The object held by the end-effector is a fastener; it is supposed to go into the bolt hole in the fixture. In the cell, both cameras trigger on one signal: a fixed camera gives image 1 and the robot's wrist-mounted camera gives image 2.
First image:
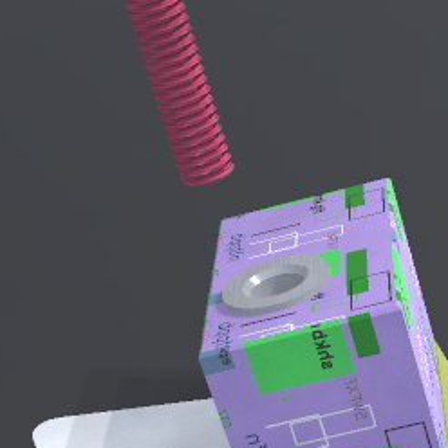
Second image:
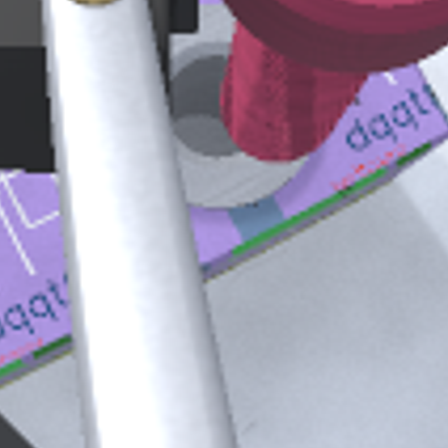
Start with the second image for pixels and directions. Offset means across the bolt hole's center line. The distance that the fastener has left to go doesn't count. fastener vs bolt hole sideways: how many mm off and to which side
6 mm, right
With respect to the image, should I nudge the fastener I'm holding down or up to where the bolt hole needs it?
up
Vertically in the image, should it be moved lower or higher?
Higher
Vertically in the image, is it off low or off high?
Low
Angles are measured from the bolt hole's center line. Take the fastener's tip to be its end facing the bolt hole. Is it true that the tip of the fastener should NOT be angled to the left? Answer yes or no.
no
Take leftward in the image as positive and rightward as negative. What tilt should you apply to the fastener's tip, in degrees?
2°
